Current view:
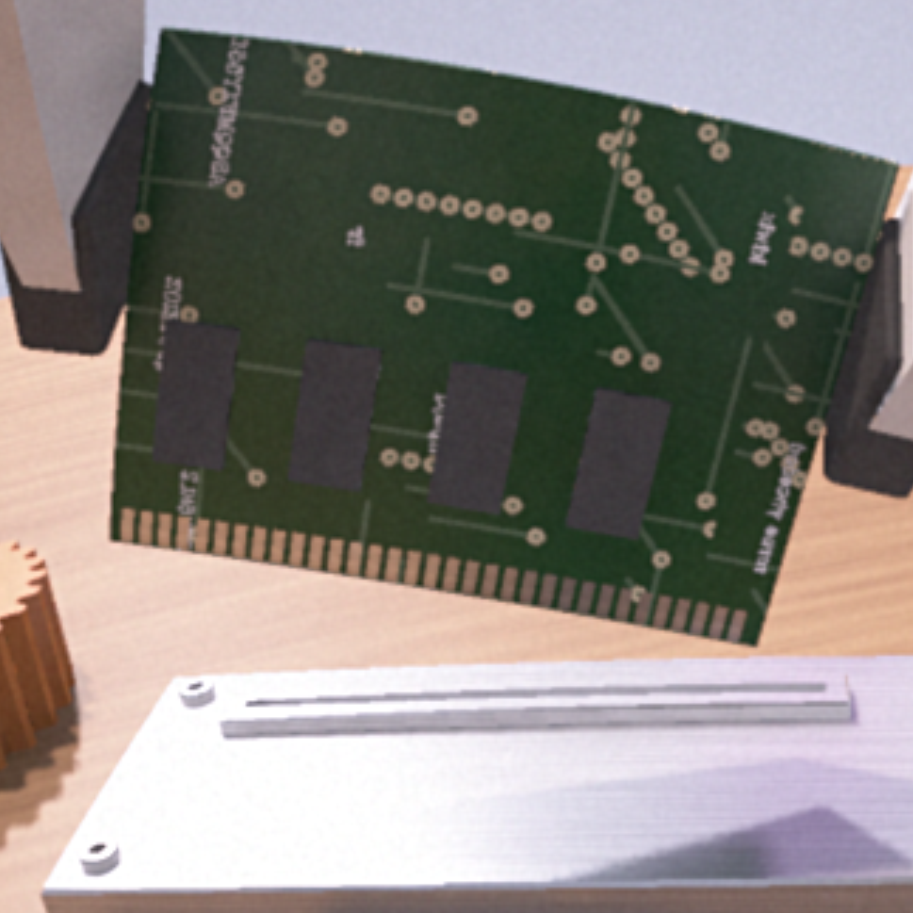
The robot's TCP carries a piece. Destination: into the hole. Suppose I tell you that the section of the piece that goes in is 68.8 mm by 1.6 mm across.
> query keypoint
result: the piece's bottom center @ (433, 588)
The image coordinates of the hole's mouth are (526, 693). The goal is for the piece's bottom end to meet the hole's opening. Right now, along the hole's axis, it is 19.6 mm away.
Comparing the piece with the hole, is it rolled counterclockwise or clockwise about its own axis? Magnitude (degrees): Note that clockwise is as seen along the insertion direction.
counterclockwise, 5.5°

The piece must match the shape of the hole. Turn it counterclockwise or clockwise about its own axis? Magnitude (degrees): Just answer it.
clockwise, 5.5°

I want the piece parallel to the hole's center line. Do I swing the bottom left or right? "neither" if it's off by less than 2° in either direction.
right

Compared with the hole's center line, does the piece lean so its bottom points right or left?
left

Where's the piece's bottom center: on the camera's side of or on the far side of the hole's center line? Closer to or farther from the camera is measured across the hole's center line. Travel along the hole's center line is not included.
camera's side

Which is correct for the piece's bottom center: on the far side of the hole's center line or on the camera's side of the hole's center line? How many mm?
camera's side, 11 mm

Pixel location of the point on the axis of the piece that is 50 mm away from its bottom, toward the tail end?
(527, 104)

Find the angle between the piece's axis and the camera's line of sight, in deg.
64.8°

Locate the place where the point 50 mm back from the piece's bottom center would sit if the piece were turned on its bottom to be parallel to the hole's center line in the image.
(373, 100)

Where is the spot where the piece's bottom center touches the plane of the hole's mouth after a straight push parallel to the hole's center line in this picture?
(456, 750)
